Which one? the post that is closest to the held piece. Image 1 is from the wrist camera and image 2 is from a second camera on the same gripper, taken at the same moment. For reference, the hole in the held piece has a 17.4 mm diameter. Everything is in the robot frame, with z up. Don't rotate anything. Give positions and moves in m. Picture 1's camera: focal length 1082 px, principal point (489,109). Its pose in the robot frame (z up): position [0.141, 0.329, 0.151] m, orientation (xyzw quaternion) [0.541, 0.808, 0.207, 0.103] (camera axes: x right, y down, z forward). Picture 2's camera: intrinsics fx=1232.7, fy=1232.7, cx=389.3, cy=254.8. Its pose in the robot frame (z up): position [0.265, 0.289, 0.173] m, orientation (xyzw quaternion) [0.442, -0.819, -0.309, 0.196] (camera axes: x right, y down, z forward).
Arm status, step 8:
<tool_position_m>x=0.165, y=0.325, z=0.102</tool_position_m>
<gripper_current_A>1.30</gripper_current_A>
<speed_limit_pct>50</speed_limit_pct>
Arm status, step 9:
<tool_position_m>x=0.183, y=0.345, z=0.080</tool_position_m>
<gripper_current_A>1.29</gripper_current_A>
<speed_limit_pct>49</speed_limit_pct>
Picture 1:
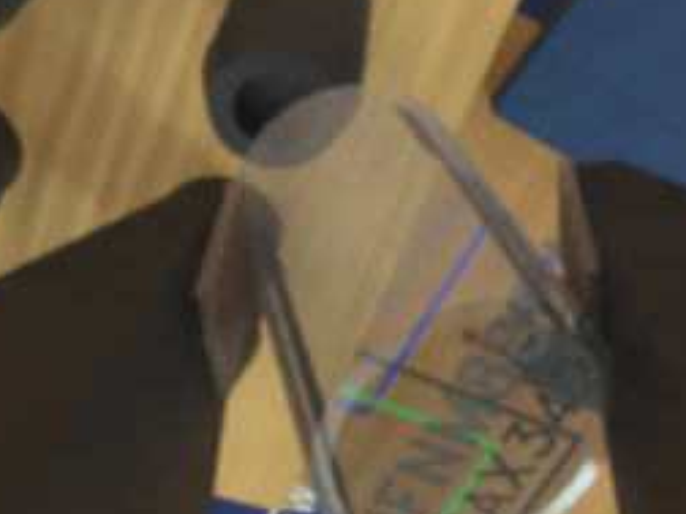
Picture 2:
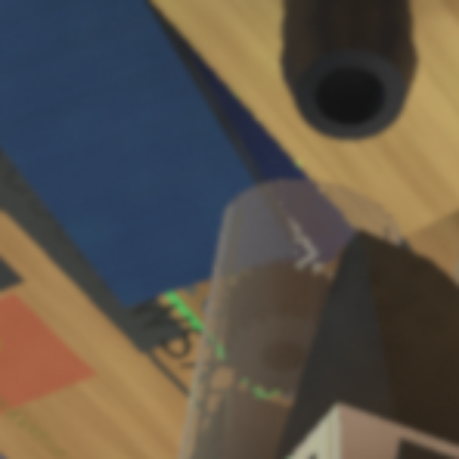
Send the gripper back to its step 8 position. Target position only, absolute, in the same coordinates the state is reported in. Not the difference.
x=0.165, y=0.325, z=0.102

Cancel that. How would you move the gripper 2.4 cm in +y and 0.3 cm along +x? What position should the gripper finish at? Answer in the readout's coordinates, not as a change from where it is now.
x=0.186, y=0.369, z=0.080

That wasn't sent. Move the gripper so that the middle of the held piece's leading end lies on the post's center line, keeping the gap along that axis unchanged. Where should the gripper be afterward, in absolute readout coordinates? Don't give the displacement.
x=0.186, y=0.337, z=0.080
